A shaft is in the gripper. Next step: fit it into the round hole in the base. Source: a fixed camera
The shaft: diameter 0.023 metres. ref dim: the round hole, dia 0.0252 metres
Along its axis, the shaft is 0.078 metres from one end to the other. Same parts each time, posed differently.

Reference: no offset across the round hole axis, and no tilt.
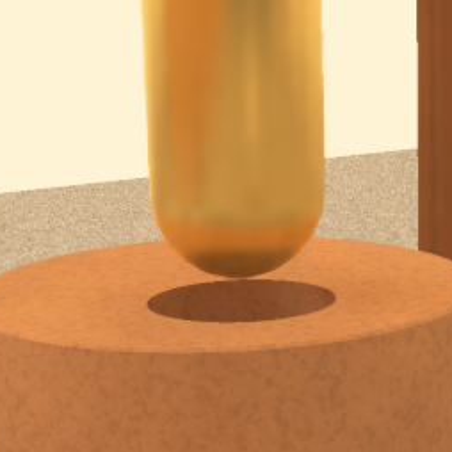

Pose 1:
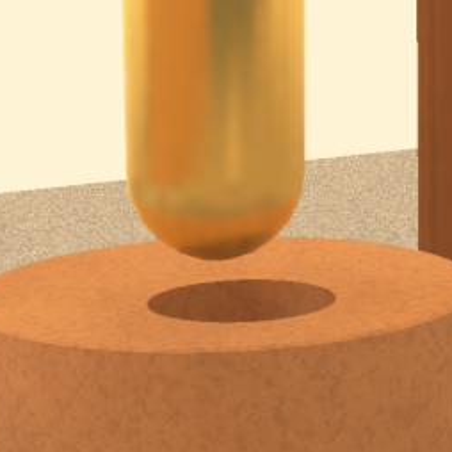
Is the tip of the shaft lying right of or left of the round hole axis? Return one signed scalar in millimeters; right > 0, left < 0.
-3.1

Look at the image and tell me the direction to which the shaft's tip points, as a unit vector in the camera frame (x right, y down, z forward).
[0.01, 0.97, 0.26]

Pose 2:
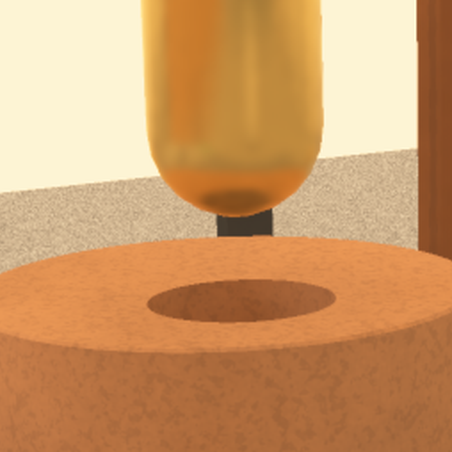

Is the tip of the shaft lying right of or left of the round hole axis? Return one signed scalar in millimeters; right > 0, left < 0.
-0.1

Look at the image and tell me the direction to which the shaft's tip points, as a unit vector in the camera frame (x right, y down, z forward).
[0.04, 0.96, 0.29]

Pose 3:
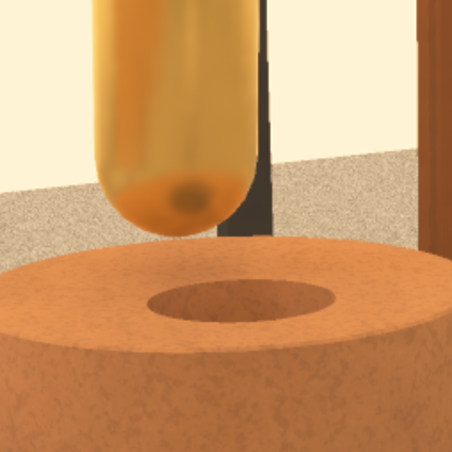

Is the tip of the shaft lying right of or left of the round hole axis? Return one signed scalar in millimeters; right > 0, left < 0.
-8.6

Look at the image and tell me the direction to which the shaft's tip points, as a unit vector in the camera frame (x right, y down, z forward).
[0.00, 0.95, 0.31]

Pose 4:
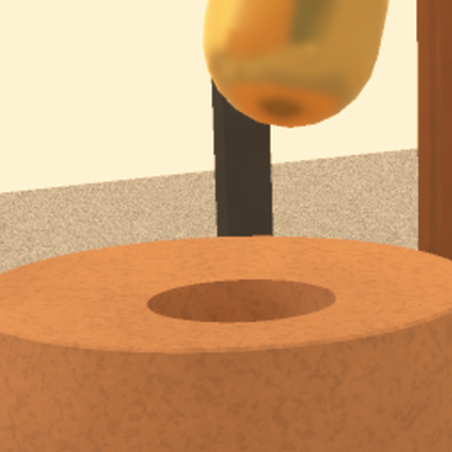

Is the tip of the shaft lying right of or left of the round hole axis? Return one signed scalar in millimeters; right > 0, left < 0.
5.0

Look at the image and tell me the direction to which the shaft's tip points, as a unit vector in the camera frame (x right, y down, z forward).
[-0.18, 0.96, 0.20]

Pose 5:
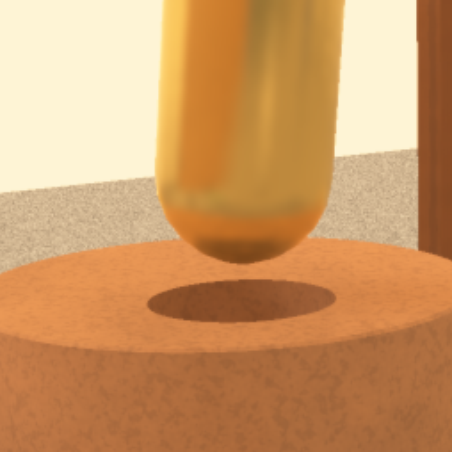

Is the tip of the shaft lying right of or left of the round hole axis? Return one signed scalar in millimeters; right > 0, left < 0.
-0.2

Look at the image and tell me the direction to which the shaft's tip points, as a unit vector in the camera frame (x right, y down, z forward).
[-0.05, 0.96, 0.27]

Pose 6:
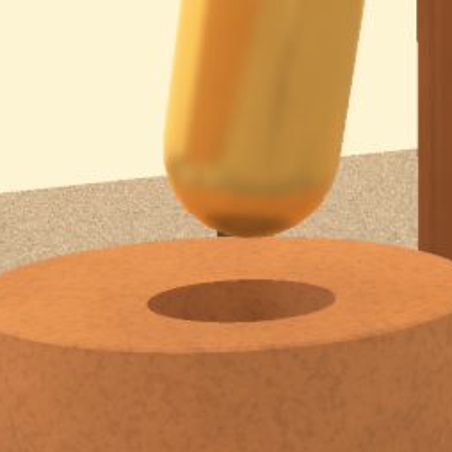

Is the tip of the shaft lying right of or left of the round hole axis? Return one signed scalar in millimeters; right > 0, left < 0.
0.0

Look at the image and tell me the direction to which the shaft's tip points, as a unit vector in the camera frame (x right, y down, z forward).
[-0.13, 0.93, 0.34]

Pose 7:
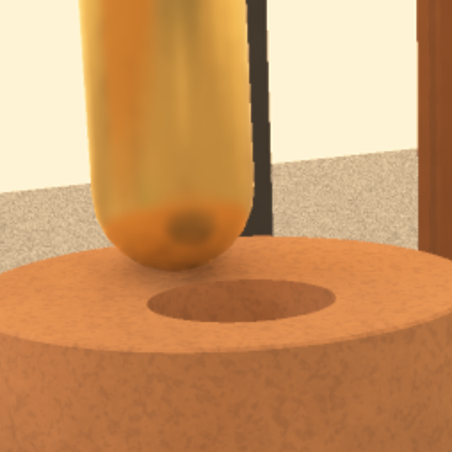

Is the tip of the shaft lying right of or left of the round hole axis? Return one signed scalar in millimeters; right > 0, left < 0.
-8.7

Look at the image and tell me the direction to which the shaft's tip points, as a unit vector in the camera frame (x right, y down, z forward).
[0.05, 0.95, 0.29]
